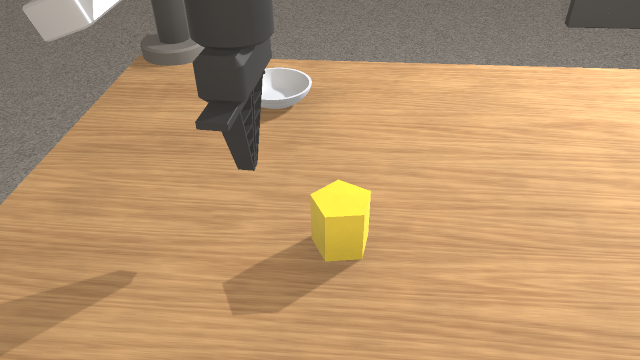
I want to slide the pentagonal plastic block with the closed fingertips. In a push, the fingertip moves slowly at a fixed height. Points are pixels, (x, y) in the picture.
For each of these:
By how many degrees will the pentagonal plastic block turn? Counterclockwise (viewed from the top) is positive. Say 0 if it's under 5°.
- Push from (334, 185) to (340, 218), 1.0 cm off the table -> 0
